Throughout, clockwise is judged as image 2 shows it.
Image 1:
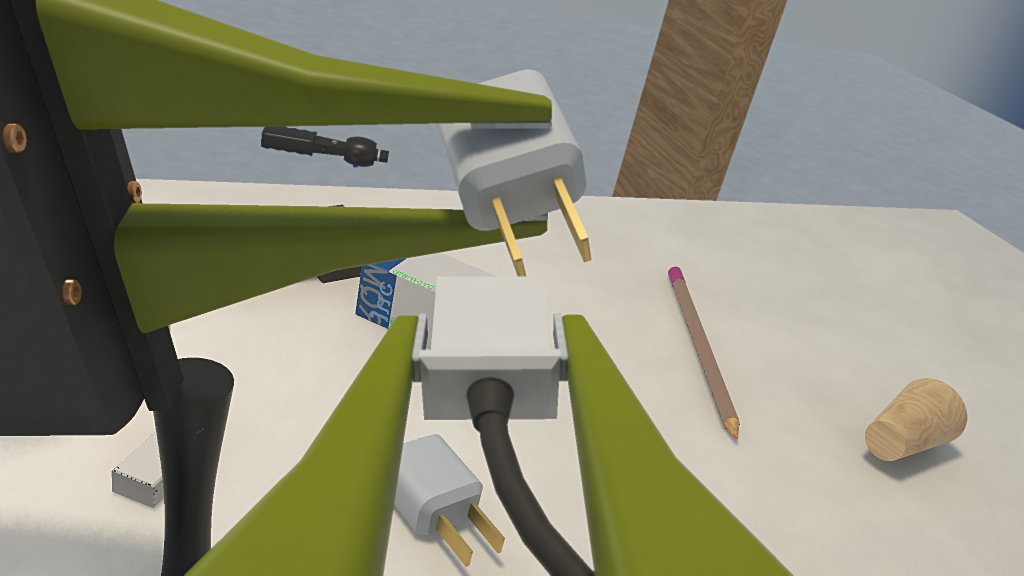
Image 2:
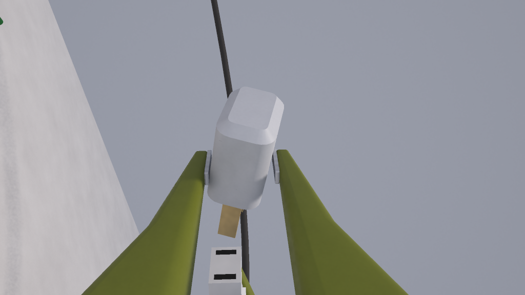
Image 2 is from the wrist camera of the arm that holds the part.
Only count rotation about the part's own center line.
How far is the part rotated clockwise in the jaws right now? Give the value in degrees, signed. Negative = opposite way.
13
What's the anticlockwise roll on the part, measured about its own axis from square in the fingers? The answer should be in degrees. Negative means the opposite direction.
-13
